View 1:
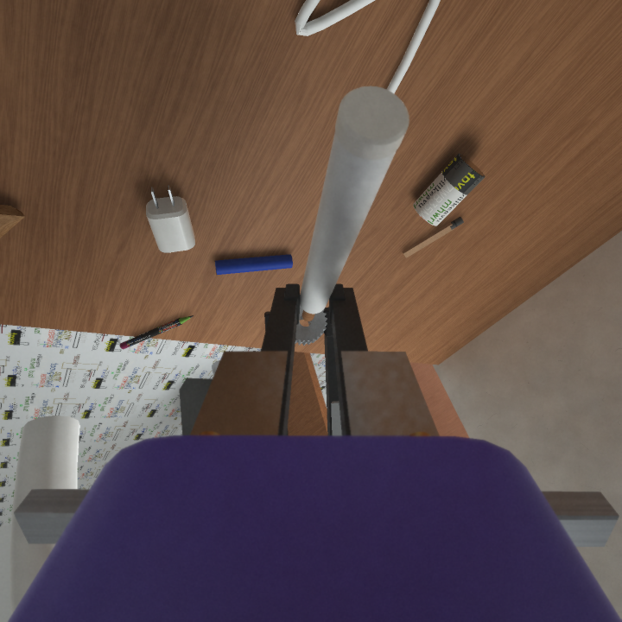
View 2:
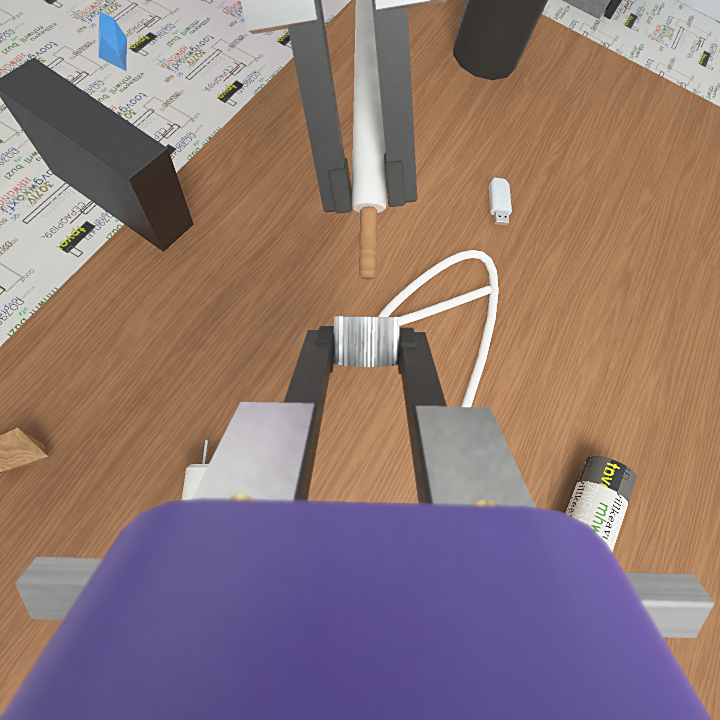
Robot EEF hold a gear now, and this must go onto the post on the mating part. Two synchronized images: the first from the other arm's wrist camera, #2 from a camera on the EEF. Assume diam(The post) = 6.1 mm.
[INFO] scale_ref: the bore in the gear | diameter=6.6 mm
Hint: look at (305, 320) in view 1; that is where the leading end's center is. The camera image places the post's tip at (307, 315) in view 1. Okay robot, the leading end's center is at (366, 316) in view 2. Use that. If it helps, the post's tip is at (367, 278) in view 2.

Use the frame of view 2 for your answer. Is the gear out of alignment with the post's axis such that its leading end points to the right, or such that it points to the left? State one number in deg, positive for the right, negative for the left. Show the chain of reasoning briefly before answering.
Leading end at (366, 316)
10 mm back along its center line: (366, 344)
If it were straight, that would be at (366, 344)
The difference has a component of 0.1 px to the right
At about 2.78 px/mm, that's 0.1 / 2.78 = 0.0 mm
Its rear end leans asin(0.0 / 10) = 0° that way
Final answer: 0
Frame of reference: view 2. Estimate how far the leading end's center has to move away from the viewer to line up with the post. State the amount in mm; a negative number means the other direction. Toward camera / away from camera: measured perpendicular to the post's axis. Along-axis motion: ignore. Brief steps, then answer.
View 2: leading end at (366, 316), post at (367, 278)
View 1: leading end at (305, 320), post at (307, 315)
Let g be the gap along the axis, d the offset away from view 2's camera, and s the offset to the right in view 2
s ≈ 0.1 mm
In view 2 it looks 13.7 mm out along the axis: 0.98 g + 0.18 d = 13.7
In view 1 it looks 2.8 mm out along the axis: 0.28 g - 0.88 d - 0.37 s = 2.8
Solving: g = 13.8 mm, d = 1.2 mm
Final answer: -1.2
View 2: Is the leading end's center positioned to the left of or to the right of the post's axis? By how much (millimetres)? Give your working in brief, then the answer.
Leading end at (366, 316), post at (367, 278)
Gap along the axis ≈ 13.7 mm
Pushed straight on, it lands at (367, 278)
Its miss has a component of 0.2 px to the right
Scale that way ≈ 2.8 px/mm
Offset = 0.2 / 2.8 = 0.1 mm
Final answer: 0.1 mm right
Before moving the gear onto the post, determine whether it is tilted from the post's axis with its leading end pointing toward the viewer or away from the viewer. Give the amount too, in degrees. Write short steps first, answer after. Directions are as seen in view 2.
If it were straight, the gear would be seen about 84° from end-on
It's seen about 90° from end-on
Its rear end leans 90 - 84 = 6° away from the viewer, so its leading end points toward the viewer
Final answer: 6 degrees toward
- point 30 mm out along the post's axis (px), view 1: (303, 329)
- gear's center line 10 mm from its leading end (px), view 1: (304, 323)
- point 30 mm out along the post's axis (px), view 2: (365, 362)
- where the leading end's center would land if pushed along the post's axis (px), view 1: (307, 313)
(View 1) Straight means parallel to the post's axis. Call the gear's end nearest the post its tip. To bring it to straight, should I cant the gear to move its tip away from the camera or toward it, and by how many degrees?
Tip away from the camera, 6°
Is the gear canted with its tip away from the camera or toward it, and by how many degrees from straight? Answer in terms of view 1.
Tip toward the camera, 6°
